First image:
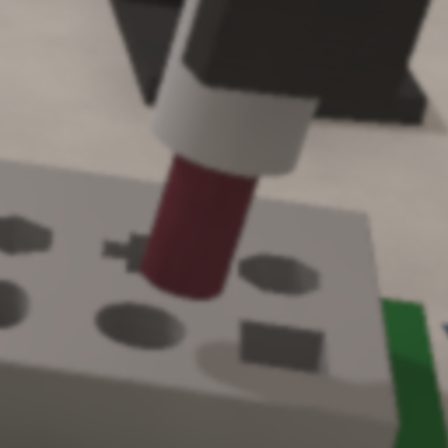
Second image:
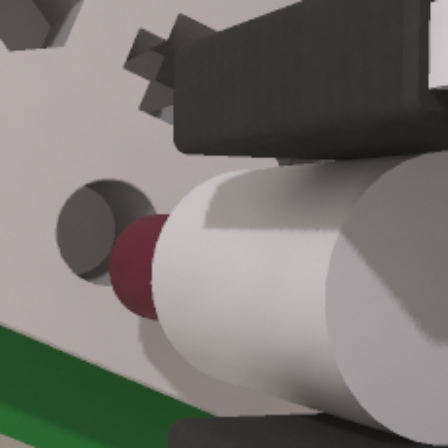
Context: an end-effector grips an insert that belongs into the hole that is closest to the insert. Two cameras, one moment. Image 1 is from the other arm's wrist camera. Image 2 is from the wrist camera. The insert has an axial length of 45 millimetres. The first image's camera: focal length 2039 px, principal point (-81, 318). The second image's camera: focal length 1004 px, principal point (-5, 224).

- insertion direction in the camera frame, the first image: [-0.10, 0.86, 0.49]
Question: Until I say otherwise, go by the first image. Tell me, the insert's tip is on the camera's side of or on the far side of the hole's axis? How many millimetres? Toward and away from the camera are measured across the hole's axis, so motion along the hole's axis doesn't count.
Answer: camera's side, 1.8 mm
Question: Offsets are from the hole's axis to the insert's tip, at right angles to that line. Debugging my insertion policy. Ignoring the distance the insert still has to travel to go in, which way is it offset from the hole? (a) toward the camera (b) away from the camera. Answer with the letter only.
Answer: a
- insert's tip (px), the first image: (180, 280)
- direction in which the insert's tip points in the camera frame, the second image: [-0.27, 0.00, 0.96]
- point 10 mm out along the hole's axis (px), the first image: (153, 259)
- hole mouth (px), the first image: (141, 325)
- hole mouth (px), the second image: (109, 233)
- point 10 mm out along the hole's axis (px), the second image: (134, 235)
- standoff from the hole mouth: 8.6 mm
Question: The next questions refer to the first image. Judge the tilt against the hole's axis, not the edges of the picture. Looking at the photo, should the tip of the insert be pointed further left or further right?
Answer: It should be pointed further right.
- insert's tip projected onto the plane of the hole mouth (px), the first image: (170, 337)
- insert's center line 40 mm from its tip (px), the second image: (399, 292)
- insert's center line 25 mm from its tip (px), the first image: (235, 106)
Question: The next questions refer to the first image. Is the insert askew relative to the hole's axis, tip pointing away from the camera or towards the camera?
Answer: towards
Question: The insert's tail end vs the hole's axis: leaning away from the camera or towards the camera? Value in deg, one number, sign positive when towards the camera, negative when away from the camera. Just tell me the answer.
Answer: -4
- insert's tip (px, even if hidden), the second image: (155, 266)
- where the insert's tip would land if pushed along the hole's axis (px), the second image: (132, 262)
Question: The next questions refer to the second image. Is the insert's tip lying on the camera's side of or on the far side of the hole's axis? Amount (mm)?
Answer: far side, 3.3 mm
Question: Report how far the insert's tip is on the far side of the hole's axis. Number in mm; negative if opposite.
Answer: 3.3
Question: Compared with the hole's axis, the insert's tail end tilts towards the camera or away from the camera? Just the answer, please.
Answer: away
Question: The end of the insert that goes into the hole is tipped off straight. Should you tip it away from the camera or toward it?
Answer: away
